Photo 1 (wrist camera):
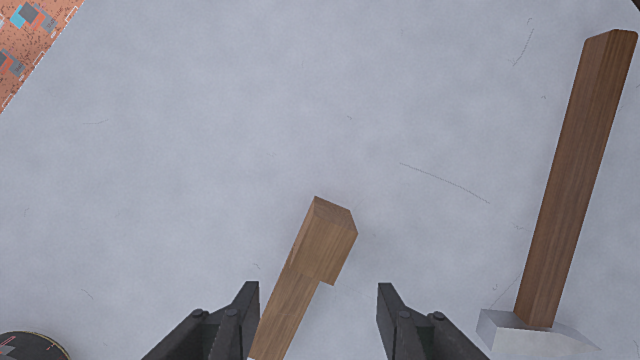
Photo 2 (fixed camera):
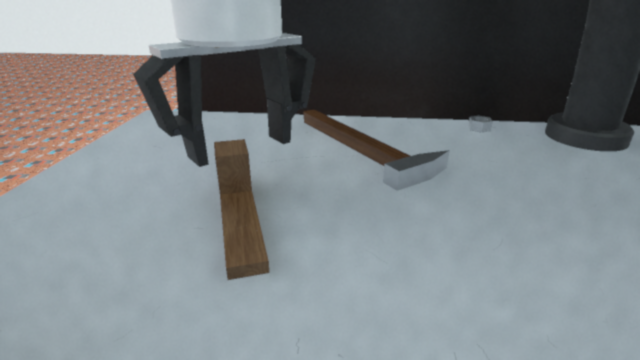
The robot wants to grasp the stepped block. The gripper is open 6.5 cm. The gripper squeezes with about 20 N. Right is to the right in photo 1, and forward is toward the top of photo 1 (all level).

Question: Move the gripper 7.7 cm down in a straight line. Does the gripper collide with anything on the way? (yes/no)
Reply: yes
